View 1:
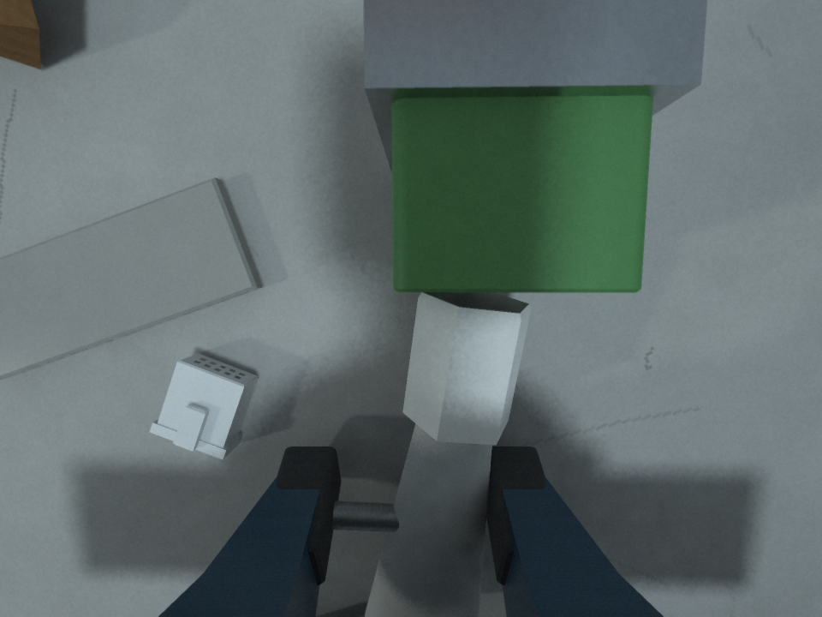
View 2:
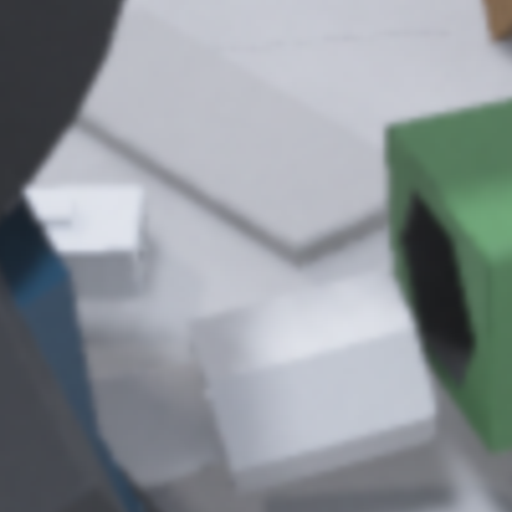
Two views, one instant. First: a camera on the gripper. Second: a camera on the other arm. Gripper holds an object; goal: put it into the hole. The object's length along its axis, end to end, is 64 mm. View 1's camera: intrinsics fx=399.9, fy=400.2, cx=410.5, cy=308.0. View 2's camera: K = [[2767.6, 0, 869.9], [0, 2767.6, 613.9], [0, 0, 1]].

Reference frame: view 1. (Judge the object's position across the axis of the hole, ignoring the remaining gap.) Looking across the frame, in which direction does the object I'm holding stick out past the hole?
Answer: To the left.
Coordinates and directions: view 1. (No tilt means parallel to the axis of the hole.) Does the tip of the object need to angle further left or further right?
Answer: Further left
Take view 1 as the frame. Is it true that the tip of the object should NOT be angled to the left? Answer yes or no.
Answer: no
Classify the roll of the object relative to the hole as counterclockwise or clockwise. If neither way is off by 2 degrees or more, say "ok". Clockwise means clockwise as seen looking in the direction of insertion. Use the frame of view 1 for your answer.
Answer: clockwise
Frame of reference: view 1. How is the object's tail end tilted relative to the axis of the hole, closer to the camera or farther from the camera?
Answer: farther
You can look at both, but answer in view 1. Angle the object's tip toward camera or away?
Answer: away
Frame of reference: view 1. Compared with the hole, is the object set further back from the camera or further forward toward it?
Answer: Further back
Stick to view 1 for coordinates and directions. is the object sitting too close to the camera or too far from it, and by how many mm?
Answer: too far from the camera, 7.9 mm
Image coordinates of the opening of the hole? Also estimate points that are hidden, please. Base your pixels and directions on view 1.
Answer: (497, 286)
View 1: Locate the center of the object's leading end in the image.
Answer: (476, 298)
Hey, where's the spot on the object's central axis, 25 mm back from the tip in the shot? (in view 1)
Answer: (452, 438)
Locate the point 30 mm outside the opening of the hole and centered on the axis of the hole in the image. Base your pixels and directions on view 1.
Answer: (492, 494)
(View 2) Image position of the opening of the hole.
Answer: (437, 289)
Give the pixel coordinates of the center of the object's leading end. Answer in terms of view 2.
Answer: (413, 354)
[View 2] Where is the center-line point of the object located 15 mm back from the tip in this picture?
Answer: (267, 394)
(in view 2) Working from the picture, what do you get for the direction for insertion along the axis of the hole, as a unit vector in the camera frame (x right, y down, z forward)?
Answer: [0.88, -0.27, 0.40]
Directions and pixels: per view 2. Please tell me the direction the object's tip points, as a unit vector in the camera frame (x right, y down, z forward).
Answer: [0.93, -0.29, 0.23]
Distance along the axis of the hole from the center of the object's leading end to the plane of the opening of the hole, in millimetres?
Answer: 2.3 mm
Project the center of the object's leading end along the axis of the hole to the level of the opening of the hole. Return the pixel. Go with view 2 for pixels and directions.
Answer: (434, 349)
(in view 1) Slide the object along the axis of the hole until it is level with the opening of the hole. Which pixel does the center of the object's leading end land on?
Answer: (476, 283)
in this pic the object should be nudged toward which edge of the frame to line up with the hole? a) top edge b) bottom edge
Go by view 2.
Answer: a
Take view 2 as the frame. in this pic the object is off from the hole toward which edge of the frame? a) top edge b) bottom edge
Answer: b
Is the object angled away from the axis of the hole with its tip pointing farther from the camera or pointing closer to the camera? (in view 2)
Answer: closer
